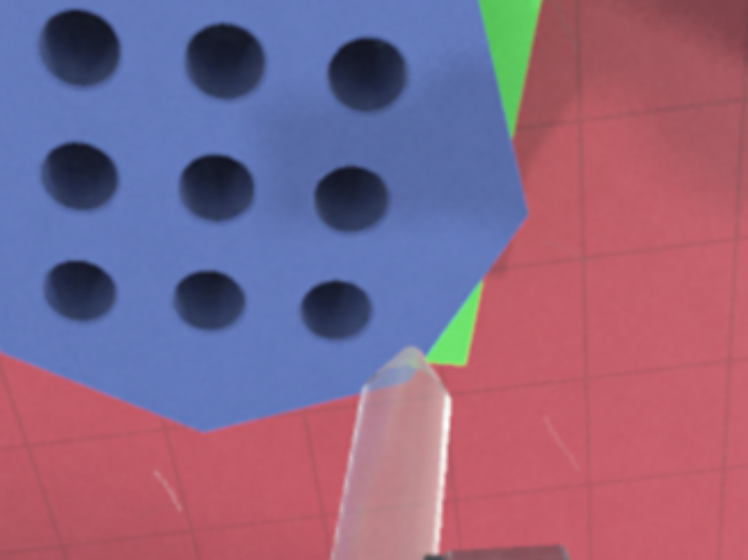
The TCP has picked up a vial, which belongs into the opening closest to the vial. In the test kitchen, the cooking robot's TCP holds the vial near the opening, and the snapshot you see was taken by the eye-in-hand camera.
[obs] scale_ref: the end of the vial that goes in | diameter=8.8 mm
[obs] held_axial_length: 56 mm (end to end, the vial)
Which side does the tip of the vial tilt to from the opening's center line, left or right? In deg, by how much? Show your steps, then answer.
Tip at (411, 355)
20 mm back along its center line: (394, 486)
If it were straight, that would be at (430, 486)
The difference has a component of 36.1 px left
At about 11.11 px/mm, that's 36.1 / 11.11 = 3.2 mm
Its rear end leans asin(3.2 / 20) = 9° that way, so its tip points right
So: 9° right
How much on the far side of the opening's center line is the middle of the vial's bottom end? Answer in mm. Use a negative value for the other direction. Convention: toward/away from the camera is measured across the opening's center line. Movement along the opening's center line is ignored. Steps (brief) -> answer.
Tip at (411, 355), opening at (367, 76)
Gap along the axis ≈ 68.2 mm
Pushed straight in, it lands at (373, 93)
Its miss has a component of 17.8 px farther from the camera
Scale that way ≈ 6.04 px/mm
Offset = 17.8 / 6.04 = 2.9 mm
So: 2.9
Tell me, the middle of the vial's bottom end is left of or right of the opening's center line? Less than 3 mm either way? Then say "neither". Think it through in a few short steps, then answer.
Tip at (411, 355), opening at (367, 76)
Gap along the axis ≈ 68.2 mm
Pushed straight in, it lands at (373, 93)
Its miss has a component of 4.2 px right
Scale that way ≈ 6.53 px/mm
Offset = 4.2 / 6.53 = 0.6 mm
So: neither
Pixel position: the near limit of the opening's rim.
(361, 39)
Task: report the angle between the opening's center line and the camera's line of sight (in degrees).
23
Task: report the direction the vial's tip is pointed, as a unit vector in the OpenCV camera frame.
[0.13, -0.52, 0.84]
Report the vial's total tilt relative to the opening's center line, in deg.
9
